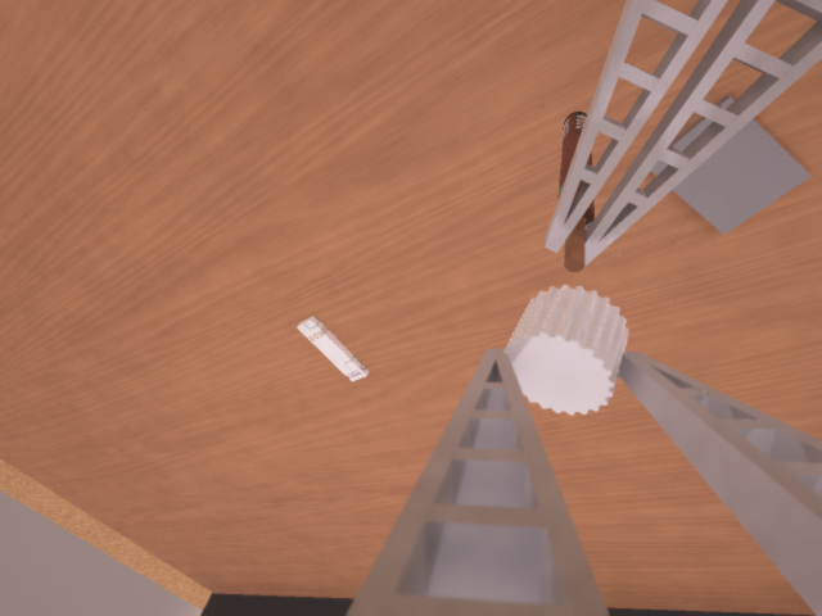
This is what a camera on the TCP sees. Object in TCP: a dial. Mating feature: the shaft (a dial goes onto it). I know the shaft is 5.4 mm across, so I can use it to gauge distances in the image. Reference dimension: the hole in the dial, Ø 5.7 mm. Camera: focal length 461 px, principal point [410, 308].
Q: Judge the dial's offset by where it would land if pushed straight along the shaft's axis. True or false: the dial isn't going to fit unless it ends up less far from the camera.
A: True

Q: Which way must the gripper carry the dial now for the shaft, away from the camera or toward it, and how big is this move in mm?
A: Toward the camera, 3 mm.

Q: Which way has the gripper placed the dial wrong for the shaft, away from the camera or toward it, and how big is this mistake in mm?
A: Away from the camera, 3 mm.

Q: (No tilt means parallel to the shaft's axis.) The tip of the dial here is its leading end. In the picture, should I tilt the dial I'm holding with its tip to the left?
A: Yes

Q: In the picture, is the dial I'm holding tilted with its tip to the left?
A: No

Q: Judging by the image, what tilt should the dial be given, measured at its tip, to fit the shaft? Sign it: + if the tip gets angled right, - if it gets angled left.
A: -13°
